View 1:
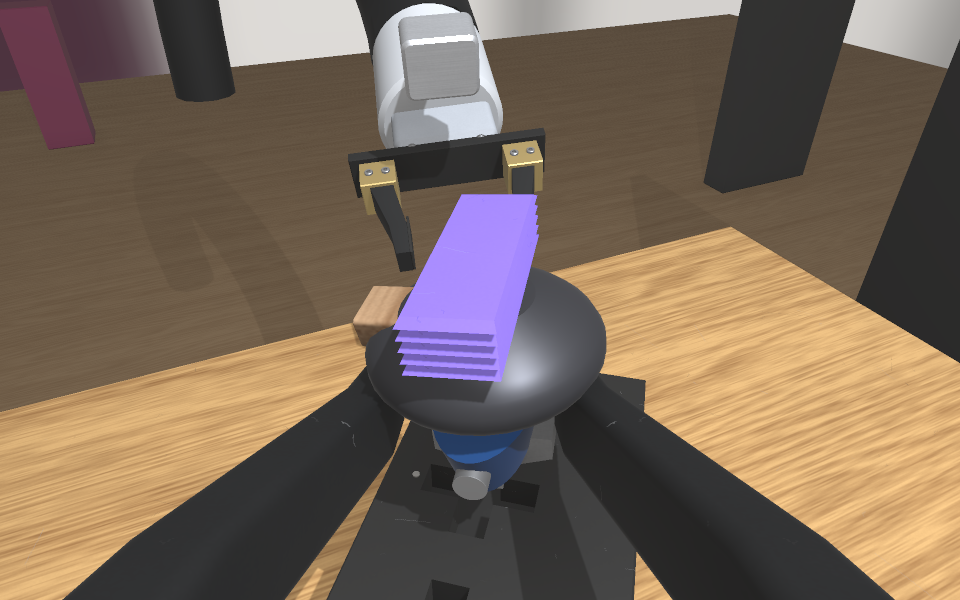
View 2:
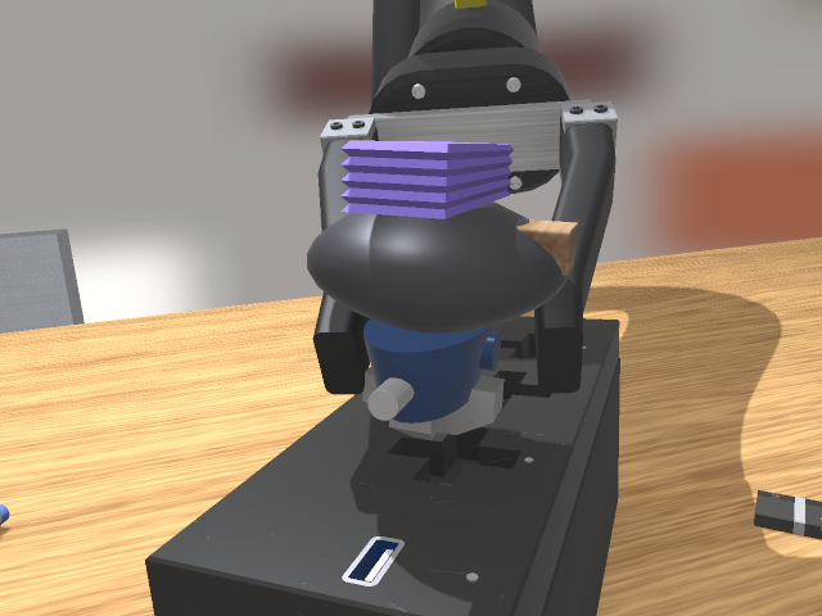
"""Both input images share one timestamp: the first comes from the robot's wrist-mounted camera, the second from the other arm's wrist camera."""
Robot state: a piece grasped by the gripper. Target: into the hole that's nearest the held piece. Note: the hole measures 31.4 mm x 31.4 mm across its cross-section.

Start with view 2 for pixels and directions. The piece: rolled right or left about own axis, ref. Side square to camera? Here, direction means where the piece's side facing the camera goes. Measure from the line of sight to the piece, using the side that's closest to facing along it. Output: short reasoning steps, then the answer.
Across its bottom, its midline runs from [404, 422] to [458, 431]
Square to the camera, that would run from [403, 425] to [459, 428]
So it's rolled about 17° left
Final answer: left
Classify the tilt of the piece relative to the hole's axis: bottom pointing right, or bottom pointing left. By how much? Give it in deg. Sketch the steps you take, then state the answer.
Bottom at [431, 427]
50 mm back along its center line: [439, 214]
If it were straight, that would be at [419, 214]
The difference has a component of 20.2 px right
At about 4.6 px/mm, that's 20.2 / 4.6 = 4.4 mm
Its top leans asin(4.4 / 50) = 5° that way, so its bottom points left
Final answer: 5 degrees left
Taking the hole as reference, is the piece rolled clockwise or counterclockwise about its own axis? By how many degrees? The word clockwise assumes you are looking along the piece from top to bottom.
3 degrees counterclockwise
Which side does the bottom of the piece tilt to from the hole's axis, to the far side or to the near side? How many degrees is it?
1 degree to the far side
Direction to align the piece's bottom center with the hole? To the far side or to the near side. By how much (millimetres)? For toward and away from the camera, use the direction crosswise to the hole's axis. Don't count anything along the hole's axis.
3.2 mm to the far side
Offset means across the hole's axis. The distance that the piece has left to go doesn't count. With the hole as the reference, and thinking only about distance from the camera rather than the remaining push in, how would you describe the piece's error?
Closer to the camera than the target
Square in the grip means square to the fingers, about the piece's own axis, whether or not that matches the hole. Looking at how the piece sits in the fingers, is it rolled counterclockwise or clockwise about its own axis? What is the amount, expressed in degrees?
11 degrees clockwise
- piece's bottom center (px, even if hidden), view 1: [497, 456]
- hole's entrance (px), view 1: [480, 487]
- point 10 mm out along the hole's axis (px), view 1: [480, 462]
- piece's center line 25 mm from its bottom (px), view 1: [490, 386]
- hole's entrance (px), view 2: [453, 452]
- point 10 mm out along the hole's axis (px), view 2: [451, 413]
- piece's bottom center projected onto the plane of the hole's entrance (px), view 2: [433, 459]
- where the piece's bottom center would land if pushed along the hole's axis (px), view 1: [496, 476]
